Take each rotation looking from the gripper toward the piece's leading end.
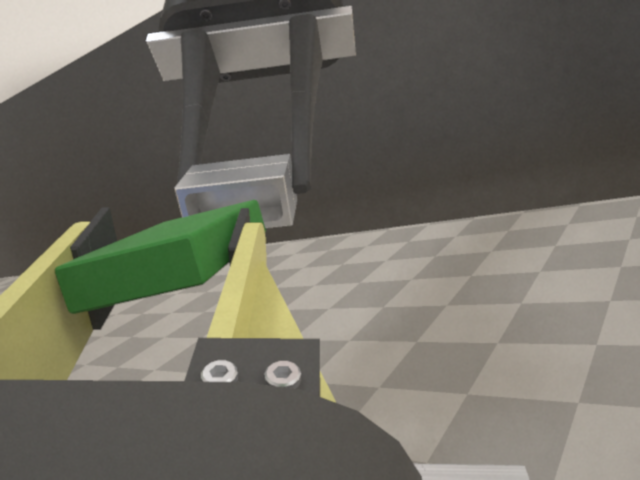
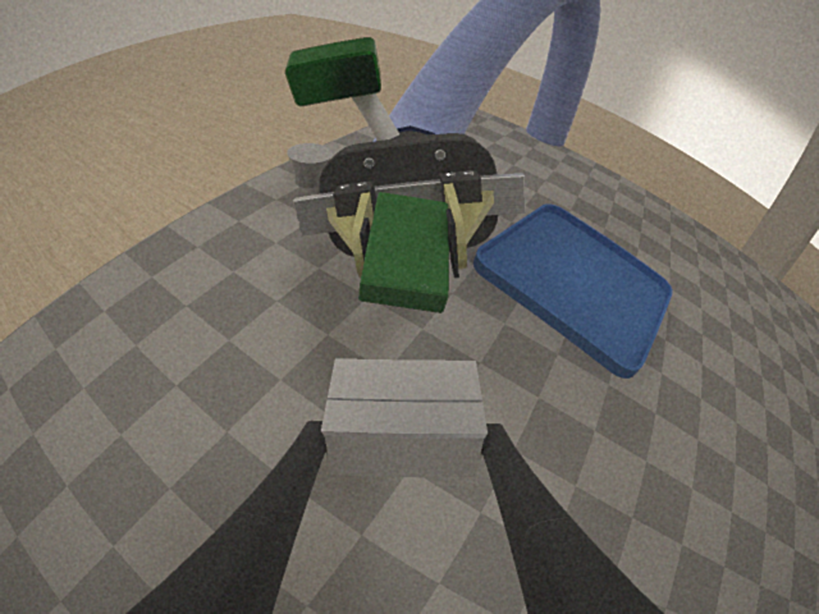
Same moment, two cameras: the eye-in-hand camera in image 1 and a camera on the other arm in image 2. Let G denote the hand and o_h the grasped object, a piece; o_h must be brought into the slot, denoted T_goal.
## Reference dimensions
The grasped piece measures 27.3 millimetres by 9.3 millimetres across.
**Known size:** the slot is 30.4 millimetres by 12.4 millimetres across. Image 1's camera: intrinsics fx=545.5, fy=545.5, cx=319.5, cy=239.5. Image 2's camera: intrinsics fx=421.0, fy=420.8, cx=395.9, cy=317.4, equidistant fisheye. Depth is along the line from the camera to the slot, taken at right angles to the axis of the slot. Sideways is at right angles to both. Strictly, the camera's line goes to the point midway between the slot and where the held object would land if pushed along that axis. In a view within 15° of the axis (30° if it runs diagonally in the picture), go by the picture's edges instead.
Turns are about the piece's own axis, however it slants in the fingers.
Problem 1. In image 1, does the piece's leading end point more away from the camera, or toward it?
Away

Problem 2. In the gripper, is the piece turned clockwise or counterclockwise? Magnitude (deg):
Counterclockwise, 15°

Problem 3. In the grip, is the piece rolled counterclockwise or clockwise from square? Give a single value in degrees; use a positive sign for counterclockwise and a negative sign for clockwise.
15
